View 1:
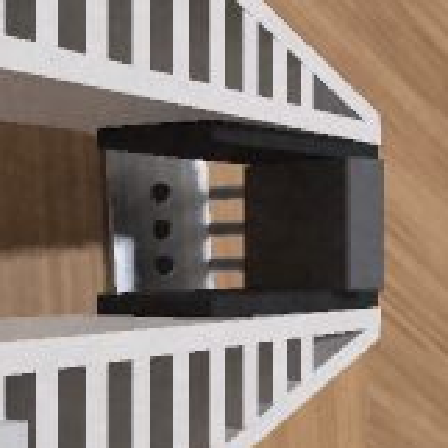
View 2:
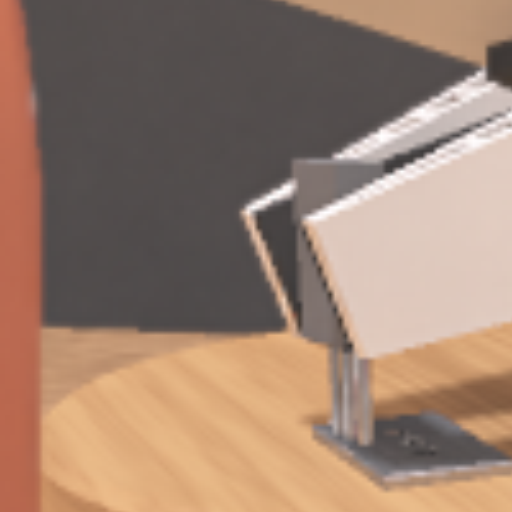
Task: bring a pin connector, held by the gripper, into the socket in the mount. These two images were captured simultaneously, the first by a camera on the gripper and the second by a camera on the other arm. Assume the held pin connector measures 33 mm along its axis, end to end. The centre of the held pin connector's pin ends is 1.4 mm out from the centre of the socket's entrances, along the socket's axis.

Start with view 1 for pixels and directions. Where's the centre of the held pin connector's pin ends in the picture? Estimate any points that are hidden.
[213, 229]
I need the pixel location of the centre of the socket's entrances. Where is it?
[163, 229]
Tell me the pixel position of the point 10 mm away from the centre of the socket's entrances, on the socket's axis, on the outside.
[205, 220]
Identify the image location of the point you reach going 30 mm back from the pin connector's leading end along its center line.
[350, 224]
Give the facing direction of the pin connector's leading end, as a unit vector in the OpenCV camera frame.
[-0.62, 0.00, 0.79]
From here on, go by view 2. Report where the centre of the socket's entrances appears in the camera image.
[412, 441]
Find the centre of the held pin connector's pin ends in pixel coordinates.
[353, 437]
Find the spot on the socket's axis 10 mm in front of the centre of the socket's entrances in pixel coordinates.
[408, 363]
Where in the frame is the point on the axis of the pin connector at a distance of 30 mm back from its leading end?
[338, 187]
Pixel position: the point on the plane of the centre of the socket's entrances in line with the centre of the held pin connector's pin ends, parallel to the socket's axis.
[353, 448]
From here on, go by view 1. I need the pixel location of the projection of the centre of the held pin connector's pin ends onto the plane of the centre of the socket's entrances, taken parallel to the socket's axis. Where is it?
[207, 230]
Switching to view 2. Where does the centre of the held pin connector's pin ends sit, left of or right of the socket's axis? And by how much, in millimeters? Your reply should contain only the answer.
Left, 7.2 mm
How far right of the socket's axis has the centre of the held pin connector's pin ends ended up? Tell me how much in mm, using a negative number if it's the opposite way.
-7.2
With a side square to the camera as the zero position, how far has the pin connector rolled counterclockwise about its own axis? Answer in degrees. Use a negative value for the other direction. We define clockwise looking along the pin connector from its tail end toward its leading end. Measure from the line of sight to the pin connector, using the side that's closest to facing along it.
18
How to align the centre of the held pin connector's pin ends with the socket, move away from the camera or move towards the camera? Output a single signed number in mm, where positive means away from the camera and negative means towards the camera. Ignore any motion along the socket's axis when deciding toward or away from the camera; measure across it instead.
2.5
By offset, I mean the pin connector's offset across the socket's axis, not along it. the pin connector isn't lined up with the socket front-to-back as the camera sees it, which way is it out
forward, toward the camera
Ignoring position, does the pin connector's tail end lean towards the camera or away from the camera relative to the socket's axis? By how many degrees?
Away, 6°
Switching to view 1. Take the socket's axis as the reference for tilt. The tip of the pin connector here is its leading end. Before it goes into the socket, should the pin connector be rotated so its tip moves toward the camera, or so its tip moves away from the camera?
It should be rotated so its tip moves toward the camera.
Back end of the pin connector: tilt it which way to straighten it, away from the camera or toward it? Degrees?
Away from the camera, 3°
